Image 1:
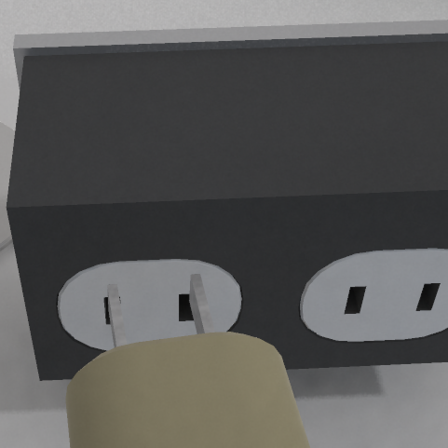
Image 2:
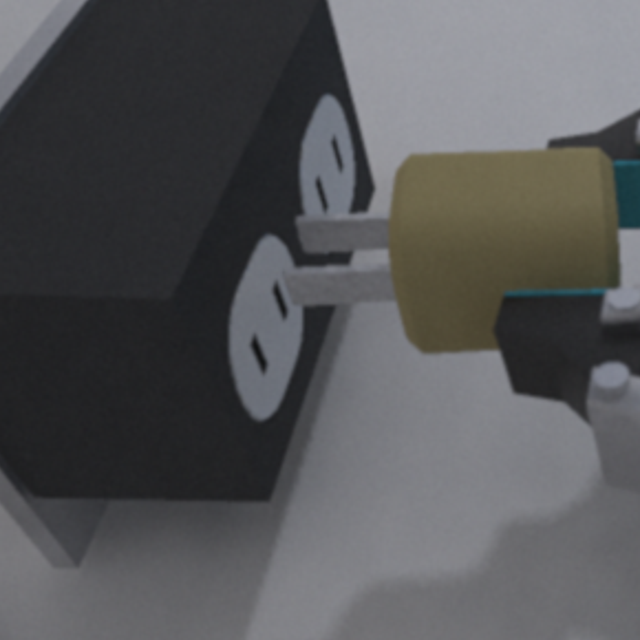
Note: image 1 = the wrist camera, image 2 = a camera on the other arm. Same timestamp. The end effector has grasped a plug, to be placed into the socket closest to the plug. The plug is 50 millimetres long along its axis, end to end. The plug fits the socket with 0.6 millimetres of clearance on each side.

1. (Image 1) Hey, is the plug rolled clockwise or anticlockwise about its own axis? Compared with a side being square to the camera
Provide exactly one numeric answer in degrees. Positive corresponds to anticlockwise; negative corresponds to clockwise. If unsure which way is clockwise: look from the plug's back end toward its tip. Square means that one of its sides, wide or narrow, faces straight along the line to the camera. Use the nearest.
-7
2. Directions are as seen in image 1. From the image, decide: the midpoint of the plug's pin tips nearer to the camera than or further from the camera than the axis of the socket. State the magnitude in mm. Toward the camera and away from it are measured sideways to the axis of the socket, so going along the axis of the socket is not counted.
14.4 mm nearer
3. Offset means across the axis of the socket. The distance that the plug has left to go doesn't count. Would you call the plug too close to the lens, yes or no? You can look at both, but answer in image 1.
Yes
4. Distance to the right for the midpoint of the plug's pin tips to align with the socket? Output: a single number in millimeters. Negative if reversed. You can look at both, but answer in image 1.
-0.7
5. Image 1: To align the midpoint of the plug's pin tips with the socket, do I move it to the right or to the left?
left
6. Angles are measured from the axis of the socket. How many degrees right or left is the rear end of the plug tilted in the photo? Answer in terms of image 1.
7° right.
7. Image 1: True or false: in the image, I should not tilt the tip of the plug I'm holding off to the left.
True
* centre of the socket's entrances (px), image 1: (150, 309)
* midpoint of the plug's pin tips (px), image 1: (153, 290)
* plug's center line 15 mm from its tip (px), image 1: (170, 373)
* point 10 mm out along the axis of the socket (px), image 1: (152, 358)
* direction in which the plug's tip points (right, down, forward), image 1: [-0.16, -0.68, 0.71]
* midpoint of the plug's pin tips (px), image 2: (293, 260)
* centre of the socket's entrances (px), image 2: (270, 327)
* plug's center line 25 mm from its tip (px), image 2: (457, 253)
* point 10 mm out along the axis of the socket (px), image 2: (331, 328)
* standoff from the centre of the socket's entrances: 7.5 mm
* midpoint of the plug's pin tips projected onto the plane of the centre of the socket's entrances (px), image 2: (244, 259)
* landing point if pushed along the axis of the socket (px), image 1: (151, 253)
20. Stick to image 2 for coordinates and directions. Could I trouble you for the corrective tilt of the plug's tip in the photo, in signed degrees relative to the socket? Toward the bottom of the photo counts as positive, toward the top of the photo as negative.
-4°
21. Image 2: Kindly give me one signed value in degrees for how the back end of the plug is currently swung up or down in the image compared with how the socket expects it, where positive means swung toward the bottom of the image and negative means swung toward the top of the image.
-4°
